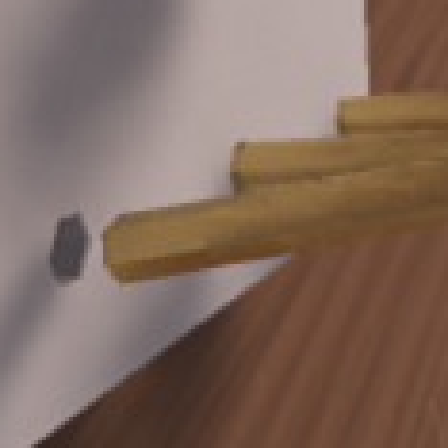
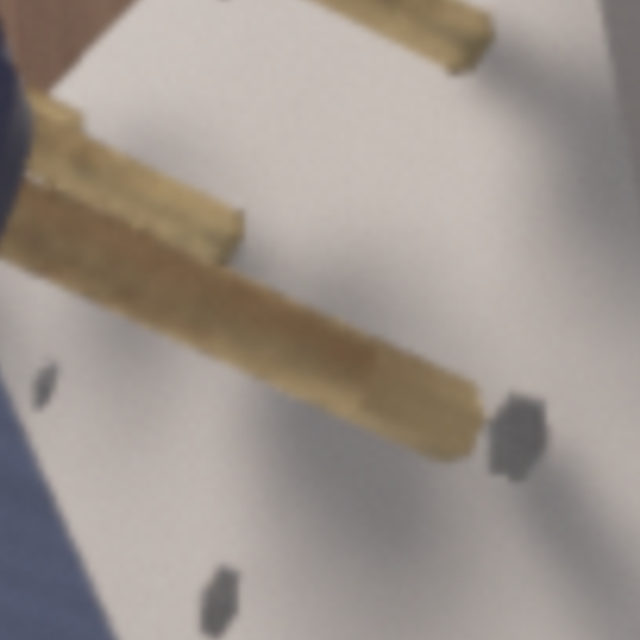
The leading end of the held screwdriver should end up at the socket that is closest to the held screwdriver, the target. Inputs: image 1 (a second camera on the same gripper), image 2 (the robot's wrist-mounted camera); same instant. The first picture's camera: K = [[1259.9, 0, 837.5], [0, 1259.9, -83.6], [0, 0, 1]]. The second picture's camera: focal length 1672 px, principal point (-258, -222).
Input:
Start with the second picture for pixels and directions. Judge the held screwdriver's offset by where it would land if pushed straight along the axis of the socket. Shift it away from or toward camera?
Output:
Away

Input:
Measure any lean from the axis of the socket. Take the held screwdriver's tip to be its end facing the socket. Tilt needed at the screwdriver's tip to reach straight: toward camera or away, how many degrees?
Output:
Away, 7°

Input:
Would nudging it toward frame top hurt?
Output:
No

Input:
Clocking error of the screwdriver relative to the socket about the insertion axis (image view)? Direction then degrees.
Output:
CCW 13 deg

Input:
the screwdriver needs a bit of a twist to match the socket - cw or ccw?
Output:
cw
